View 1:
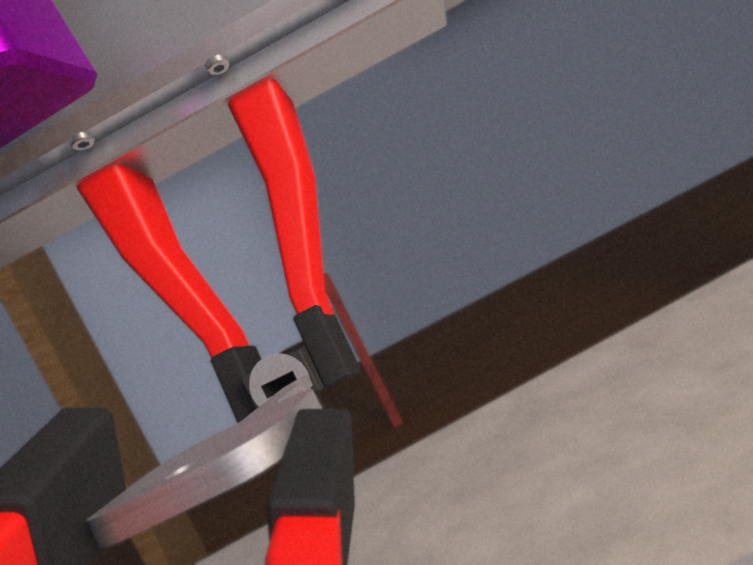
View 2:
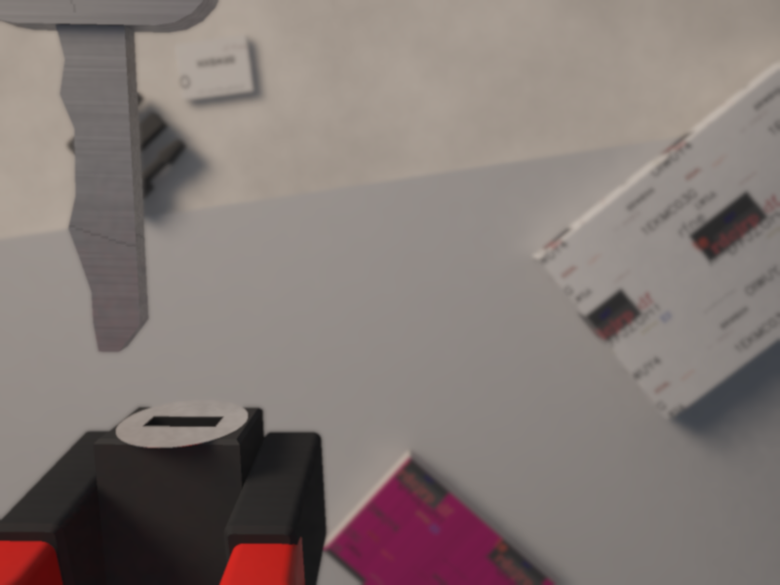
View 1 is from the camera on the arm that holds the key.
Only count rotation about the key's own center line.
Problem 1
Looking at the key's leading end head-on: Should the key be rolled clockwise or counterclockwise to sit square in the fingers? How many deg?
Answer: Counterclockwise, 27°
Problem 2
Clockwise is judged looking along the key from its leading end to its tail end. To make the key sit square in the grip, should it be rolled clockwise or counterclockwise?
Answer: Counterclockwise
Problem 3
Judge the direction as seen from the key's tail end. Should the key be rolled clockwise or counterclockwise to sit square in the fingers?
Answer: Clockwise
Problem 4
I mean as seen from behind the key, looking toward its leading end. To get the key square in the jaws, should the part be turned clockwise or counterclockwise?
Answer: Clockwise
